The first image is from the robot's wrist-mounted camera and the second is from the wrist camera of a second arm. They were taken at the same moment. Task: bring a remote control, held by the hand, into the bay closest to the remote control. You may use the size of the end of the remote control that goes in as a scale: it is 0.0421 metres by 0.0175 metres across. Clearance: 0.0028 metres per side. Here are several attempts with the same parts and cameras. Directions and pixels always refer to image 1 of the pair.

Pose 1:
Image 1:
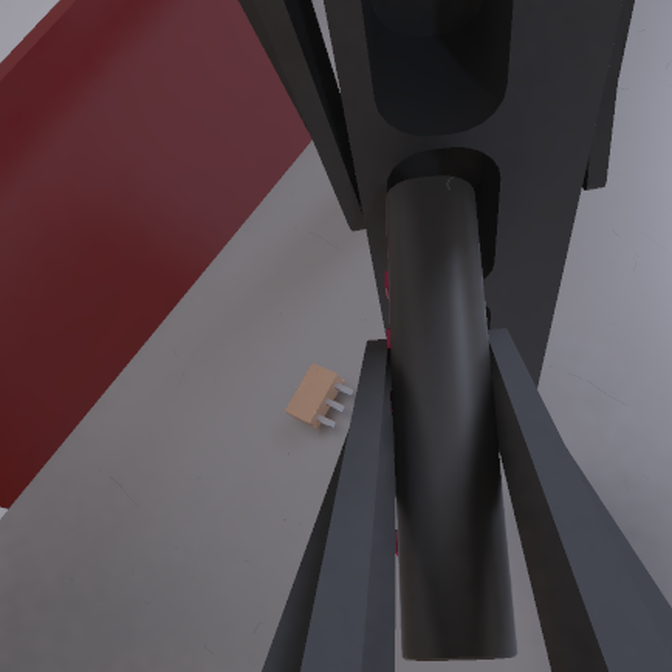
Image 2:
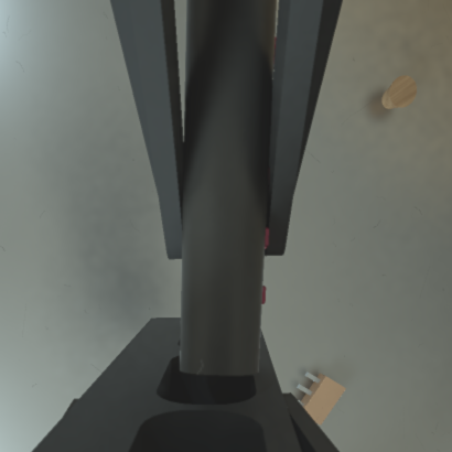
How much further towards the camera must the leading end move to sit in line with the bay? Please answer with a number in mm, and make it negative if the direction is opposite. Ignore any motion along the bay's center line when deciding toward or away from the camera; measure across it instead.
-2.8
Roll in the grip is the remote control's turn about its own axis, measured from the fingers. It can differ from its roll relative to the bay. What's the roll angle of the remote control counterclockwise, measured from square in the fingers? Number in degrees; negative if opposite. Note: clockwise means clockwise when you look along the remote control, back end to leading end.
0
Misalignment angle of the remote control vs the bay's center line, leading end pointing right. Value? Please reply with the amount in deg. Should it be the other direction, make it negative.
+1
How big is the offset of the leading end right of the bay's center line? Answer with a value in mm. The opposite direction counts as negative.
-2.9

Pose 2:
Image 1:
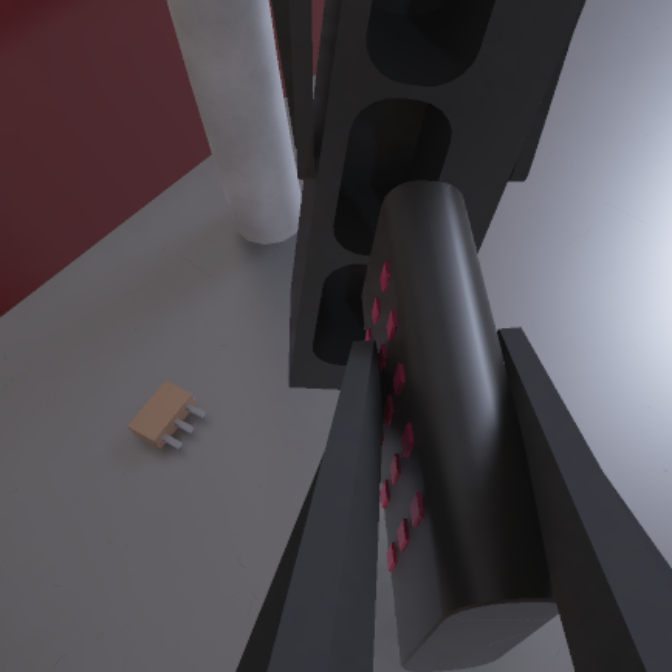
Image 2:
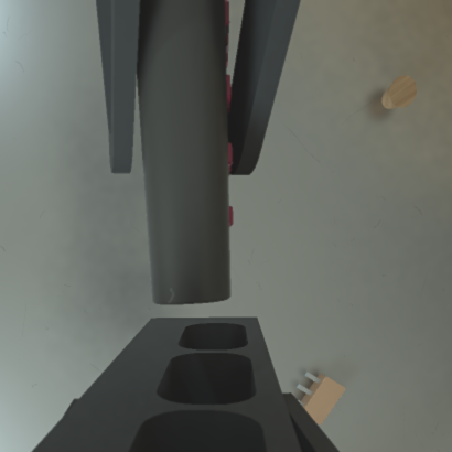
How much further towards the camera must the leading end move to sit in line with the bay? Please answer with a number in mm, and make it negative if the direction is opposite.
+2.2
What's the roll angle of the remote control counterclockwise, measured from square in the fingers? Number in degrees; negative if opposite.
-16
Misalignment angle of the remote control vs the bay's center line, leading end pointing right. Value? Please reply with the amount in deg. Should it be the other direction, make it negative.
-2
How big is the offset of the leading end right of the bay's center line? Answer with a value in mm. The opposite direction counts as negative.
+3.0

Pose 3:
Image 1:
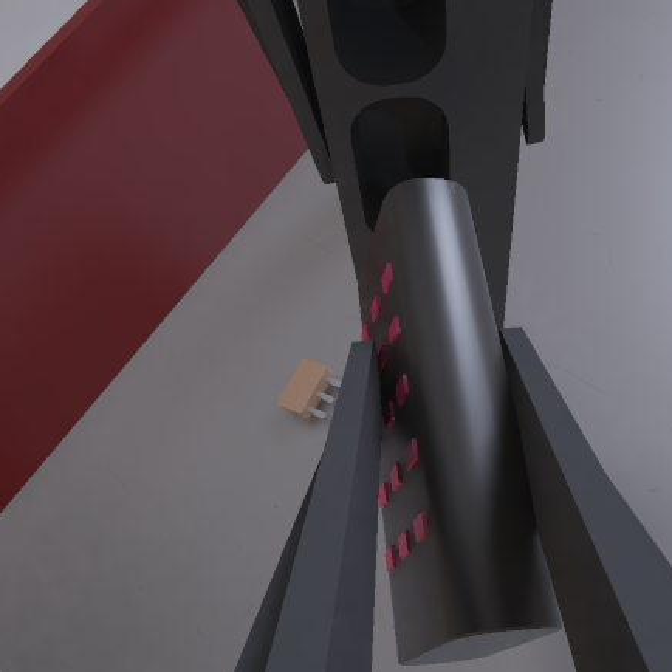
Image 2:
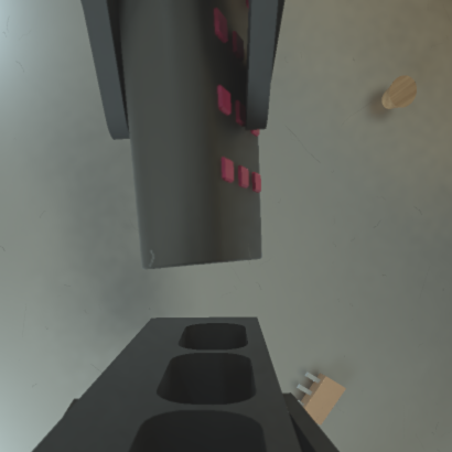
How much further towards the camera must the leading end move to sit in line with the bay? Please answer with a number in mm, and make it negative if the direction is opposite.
-6.7
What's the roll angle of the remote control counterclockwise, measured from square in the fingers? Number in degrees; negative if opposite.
-18
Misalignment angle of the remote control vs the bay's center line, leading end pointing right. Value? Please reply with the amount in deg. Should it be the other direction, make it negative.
-4
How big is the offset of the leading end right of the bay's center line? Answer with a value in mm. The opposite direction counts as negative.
-0.2

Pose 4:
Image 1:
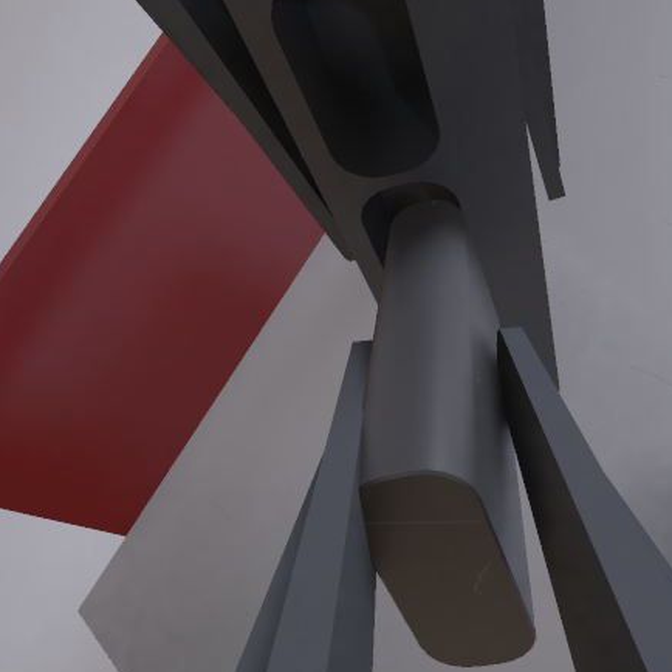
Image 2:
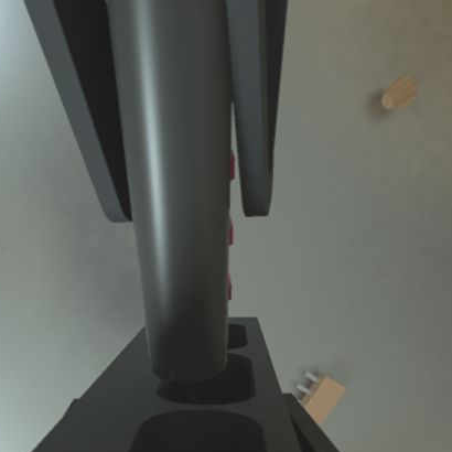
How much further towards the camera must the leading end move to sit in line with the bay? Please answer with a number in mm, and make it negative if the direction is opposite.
-3.0
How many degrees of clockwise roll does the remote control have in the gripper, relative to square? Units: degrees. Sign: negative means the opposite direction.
-14
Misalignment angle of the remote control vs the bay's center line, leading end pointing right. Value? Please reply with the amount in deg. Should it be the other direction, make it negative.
+4
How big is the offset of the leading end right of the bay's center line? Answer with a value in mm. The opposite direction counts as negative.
+4.8

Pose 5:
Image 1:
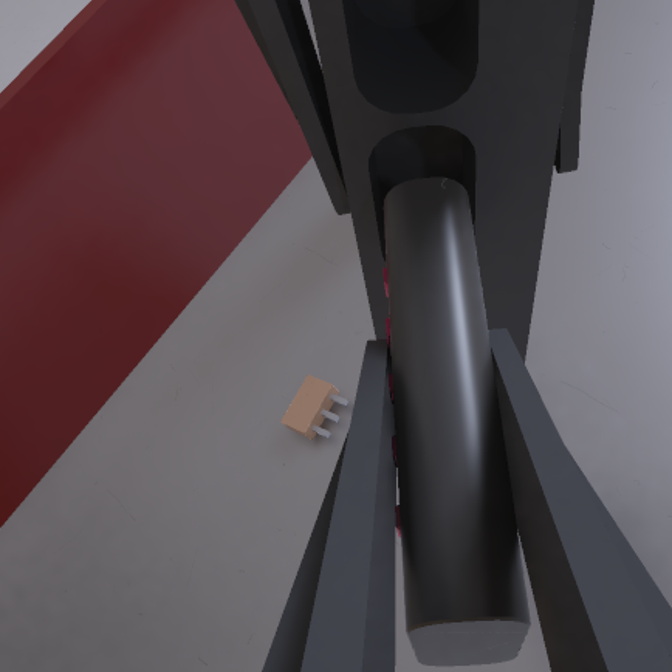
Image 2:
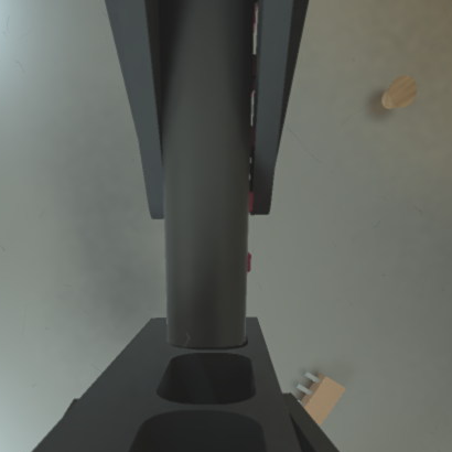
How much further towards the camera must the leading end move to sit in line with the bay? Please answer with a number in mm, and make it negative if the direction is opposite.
0.0
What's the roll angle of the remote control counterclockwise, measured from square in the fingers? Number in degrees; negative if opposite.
0
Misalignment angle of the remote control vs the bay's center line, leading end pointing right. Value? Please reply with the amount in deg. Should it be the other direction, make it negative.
0
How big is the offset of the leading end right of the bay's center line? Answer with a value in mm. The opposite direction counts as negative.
0.0
